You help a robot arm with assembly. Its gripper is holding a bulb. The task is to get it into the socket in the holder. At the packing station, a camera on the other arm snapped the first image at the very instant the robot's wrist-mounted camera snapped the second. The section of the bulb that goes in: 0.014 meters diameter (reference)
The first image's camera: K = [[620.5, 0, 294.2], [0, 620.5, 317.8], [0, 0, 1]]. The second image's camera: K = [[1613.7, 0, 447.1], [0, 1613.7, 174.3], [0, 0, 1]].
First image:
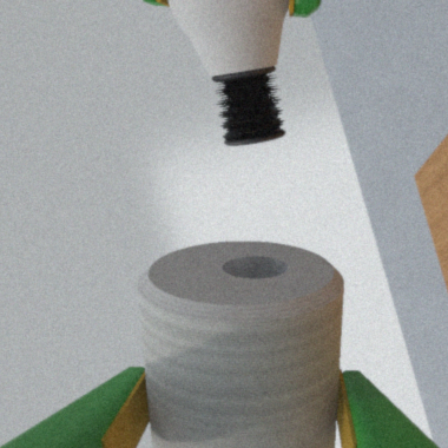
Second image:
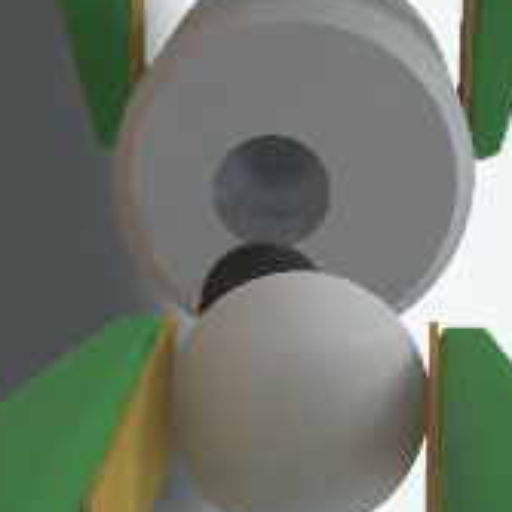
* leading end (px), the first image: (255, 140)
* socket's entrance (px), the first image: (255, 266)
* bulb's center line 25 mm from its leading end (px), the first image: (233, 11)
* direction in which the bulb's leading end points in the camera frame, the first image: [0.15, 0.91, 0.39]
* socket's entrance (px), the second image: (271, 192)
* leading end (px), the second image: (261, 297)
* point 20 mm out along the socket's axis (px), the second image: (264, 236)
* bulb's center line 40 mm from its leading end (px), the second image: (316, 450)
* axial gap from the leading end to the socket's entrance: 27.1 mm
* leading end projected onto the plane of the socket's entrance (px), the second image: (272, 230)
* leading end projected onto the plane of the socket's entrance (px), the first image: (256, 259)

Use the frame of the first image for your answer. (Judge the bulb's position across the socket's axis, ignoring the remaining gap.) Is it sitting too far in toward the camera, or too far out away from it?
Too far out away from it

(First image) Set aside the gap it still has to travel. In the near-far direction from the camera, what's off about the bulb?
It's too far from the camera.

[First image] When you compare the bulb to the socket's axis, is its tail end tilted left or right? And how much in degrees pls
left, 10°

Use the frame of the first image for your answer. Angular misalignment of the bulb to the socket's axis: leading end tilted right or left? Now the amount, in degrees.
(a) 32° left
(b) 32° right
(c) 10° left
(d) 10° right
d
